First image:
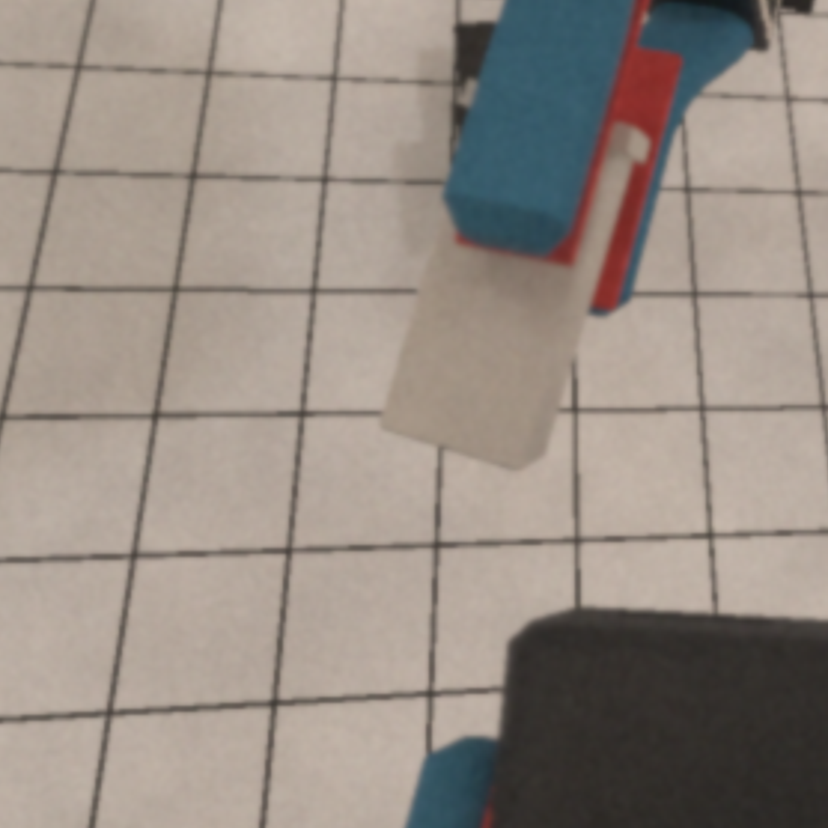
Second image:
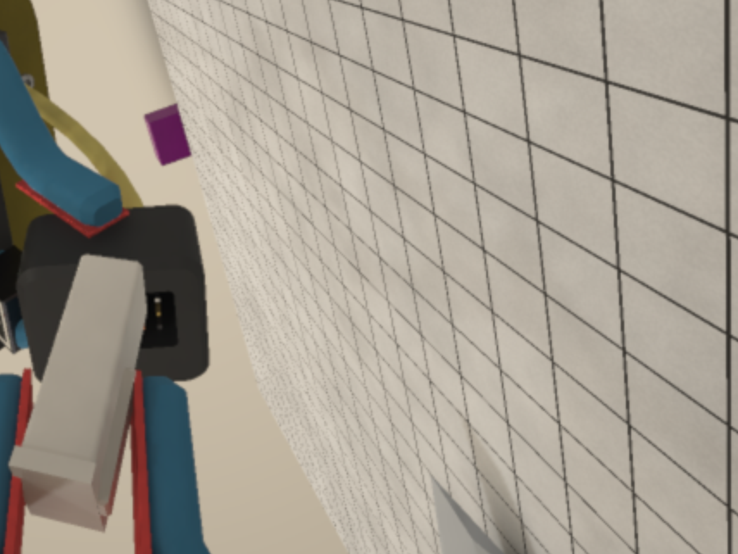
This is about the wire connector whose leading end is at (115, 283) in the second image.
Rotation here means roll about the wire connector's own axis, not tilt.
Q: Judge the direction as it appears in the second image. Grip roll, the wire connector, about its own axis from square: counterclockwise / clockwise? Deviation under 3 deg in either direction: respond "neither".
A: Counterclockwise
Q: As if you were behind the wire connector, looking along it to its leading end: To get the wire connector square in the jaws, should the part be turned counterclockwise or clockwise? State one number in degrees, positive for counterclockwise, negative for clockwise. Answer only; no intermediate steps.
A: -8.0
